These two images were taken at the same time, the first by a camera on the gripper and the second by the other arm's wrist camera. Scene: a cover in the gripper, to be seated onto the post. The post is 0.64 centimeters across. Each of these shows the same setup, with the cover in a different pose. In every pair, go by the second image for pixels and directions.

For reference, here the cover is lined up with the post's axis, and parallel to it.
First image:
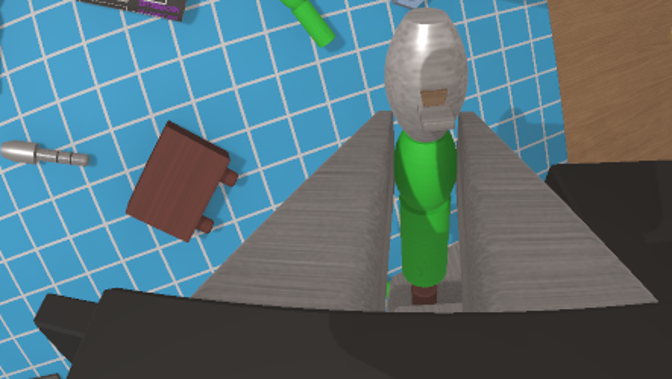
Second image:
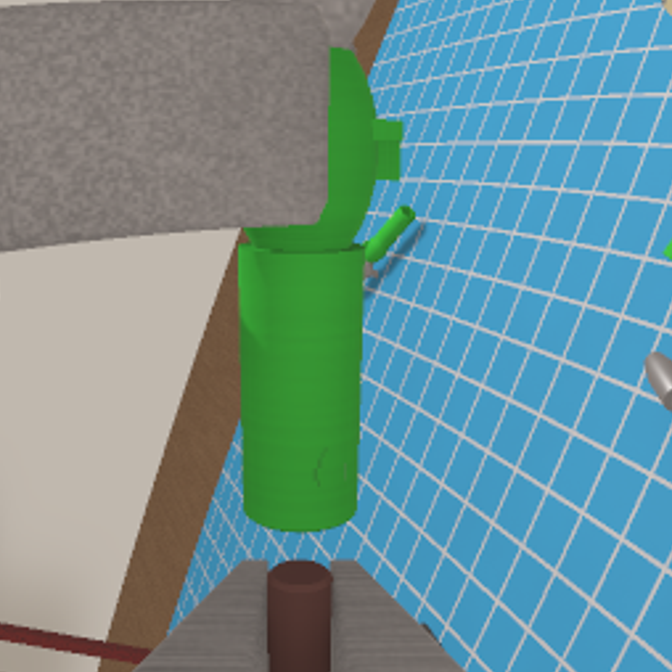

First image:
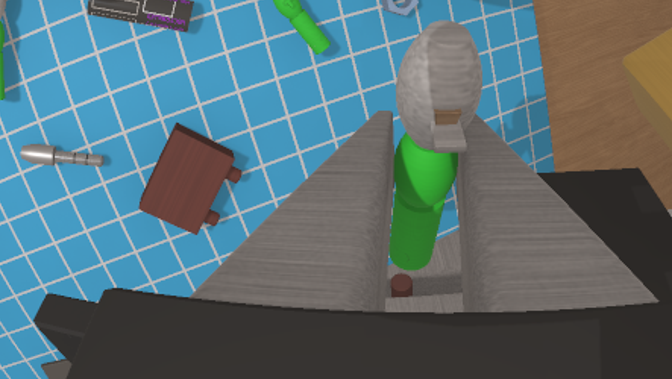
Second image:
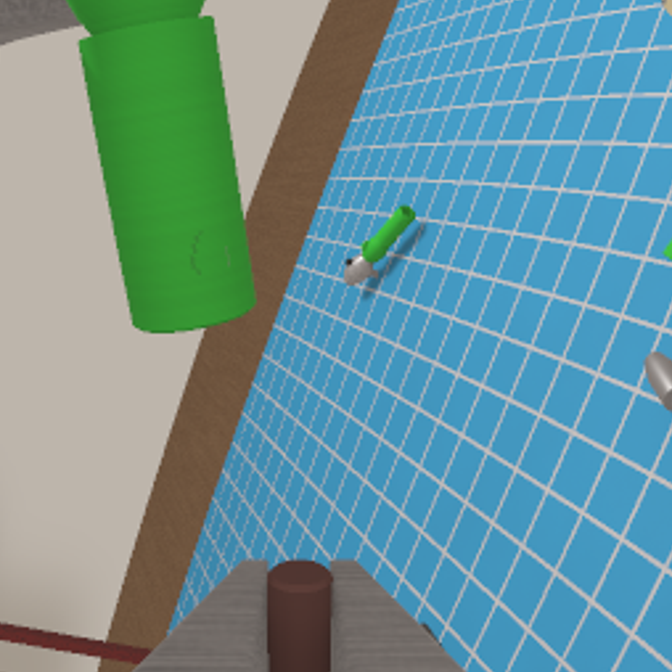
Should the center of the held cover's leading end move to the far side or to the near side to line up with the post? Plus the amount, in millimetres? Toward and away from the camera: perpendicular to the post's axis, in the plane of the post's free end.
Far side, 1.0 mm
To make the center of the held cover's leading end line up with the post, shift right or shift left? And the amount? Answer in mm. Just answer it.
Right, 9.0 mm
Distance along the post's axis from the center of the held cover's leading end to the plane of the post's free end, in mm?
25.5 mm

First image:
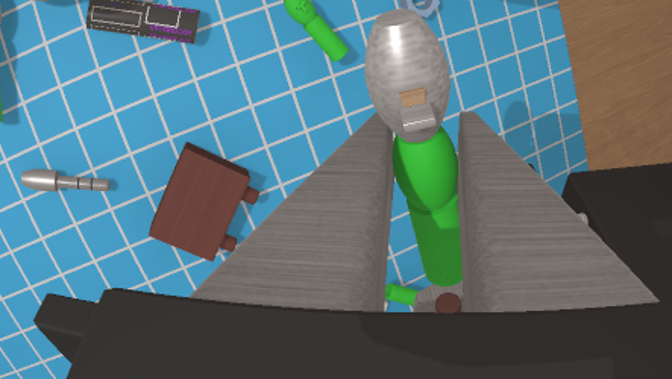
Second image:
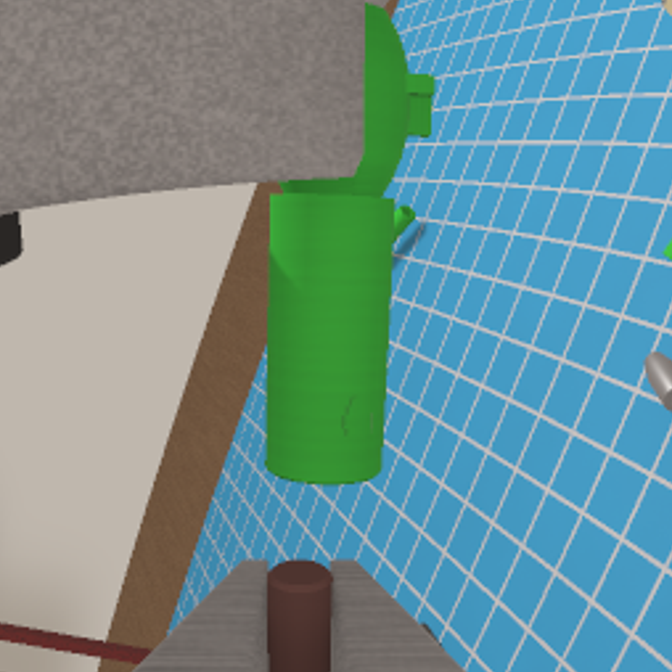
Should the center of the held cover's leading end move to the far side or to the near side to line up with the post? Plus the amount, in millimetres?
Far side, 0.4 mm
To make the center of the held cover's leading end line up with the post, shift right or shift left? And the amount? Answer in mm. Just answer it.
Left, 2.1 mm
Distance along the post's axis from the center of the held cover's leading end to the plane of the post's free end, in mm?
10.8 mm

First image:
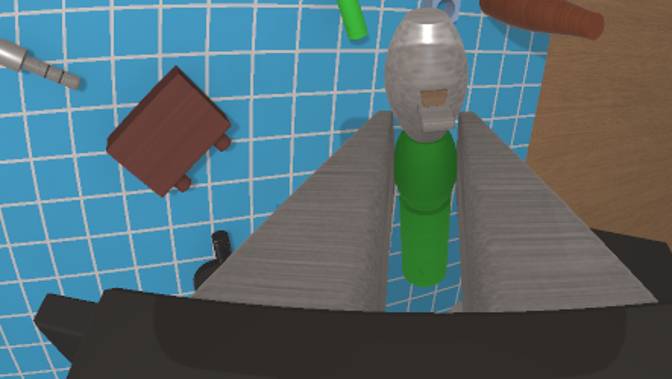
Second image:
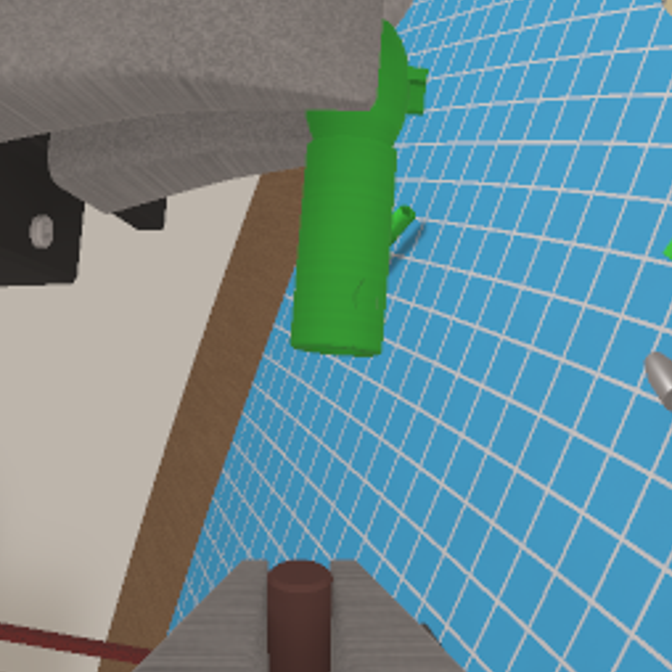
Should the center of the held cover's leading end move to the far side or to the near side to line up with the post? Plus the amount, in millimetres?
Near side, 24.2 mm
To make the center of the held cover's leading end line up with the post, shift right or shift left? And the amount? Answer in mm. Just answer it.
Left, 3.4 mm
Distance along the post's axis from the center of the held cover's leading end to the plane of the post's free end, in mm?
16.1 mm
